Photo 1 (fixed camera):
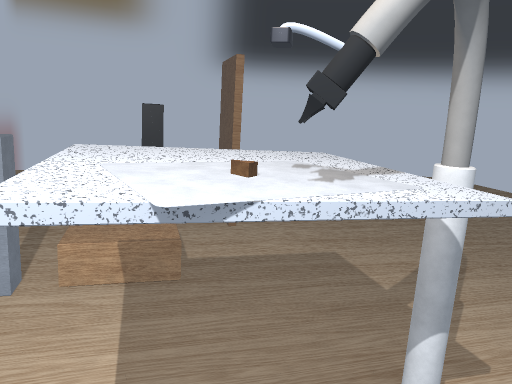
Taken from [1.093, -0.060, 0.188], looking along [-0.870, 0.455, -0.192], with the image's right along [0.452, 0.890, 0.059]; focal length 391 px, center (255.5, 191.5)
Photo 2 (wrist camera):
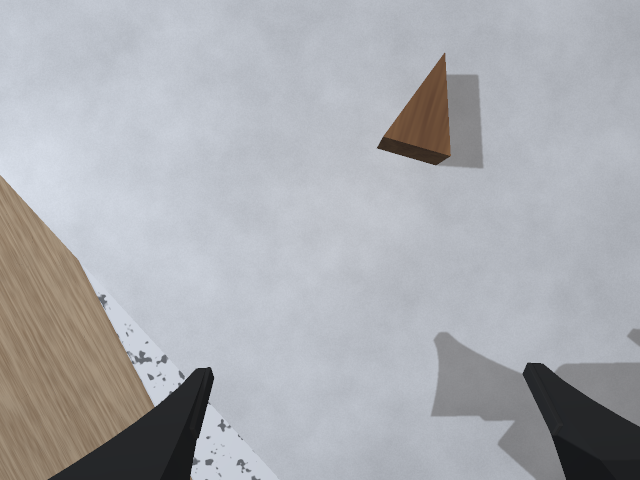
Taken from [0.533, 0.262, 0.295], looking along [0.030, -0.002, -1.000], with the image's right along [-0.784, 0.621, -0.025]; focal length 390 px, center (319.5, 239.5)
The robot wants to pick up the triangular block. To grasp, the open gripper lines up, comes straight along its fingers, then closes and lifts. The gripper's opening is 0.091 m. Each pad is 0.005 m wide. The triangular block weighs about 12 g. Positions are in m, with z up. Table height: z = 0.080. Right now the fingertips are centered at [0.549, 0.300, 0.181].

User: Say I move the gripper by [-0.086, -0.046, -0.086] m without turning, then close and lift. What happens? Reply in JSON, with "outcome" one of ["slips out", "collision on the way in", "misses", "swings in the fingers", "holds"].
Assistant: {"outcome": "holds"}

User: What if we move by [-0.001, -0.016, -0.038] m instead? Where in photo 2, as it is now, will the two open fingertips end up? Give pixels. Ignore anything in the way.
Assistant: [217, 303] and [451, 299]
